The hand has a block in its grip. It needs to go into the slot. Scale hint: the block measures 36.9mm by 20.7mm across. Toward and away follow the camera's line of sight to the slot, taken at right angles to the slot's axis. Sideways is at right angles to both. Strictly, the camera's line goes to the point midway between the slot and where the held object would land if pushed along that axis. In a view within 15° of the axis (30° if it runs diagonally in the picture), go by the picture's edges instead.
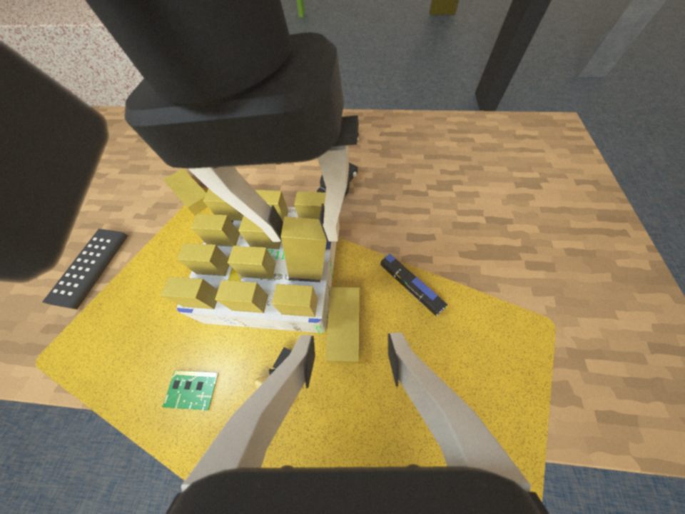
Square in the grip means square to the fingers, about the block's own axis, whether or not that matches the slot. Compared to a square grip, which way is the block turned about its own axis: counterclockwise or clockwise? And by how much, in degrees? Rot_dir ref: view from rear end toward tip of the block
4° counterclockwise
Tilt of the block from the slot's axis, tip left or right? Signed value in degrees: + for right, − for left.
-8
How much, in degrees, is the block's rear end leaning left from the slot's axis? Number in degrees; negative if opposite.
-8
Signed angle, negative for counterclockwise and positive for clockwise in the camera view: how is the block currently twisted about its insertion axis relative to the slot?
-4°
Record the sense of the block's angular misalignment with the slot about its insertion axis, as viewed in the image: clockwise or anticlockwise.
anticlockwise
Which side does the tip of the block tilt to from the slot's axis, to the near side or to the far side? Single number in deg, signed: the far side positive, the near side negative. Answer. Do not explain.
5
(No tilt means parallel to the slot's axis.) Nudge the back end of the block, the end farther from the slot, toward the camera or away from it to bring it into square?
Away from it
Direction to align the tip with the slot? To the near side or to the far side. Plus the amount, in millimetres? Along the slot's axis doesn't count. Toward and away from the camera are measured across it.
1.5 mm to the far side
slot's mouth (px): (305, 273)
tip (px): (305, 270)
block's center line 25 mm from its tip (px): (305, 260)
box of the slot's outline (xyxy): [288, 264, 322, 282]
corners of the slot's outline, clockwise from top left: (291, 264), (322, 265), (320, 282), (288, 280)
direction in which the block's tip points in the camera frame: [-0.12, 0.46, 0.88]
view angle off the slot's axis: 27°
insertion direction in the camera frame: [0.04, 0.48, 0.88]
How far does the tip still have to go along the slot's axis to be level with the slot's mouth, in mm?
Hard to tell at this size: roughly 0 to 30 mm. A closer look would settle it.
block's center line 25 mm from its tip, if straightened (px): (302, 260)
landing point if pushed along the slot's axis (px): (307, 273)
